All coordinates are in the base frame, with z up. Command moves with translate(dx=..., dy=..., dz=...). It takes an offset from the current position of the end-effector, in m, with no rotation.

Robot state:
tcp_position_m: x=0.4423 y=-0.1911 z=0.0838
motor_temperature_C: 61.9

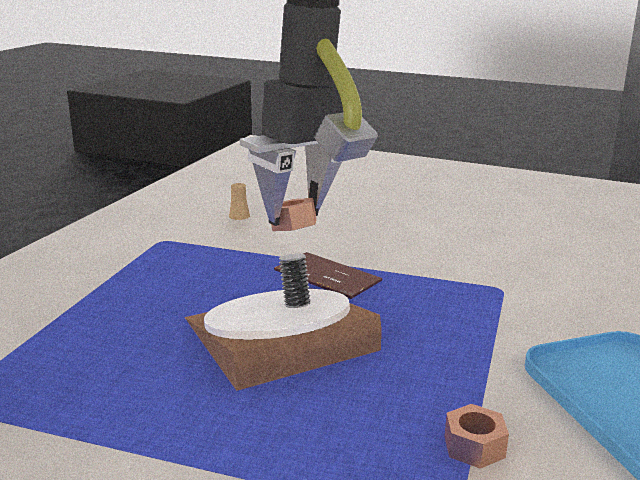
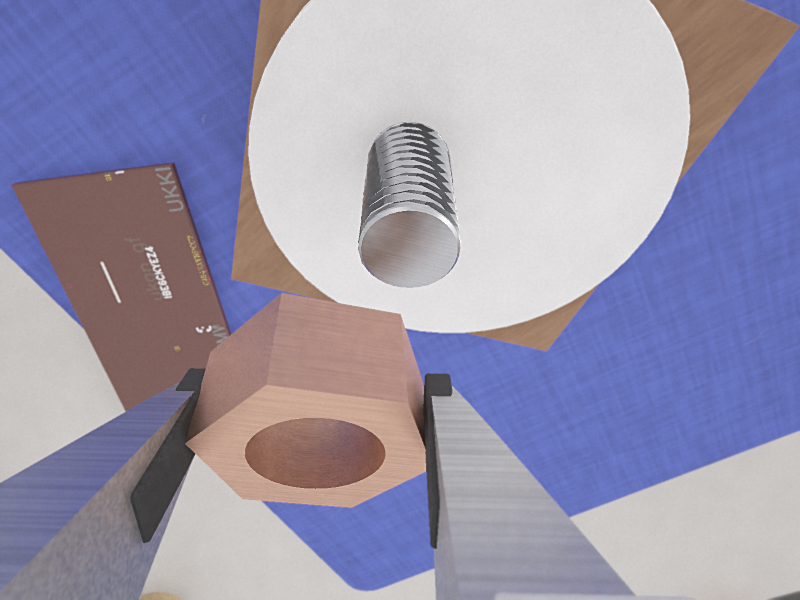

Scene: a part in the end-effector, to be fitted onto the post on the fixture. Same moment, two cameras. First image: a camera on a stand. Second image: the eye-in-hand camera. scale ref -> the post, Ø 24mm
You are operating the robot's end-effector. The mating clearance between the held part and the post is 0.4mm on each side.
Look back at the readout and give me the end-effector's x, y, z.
x=0.4423 y=-0.1911 z=0.0838
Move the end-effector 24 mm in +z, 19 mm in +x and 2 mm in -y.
translate(dx=0.0190, dy=-0.0020, dz=0.0240)
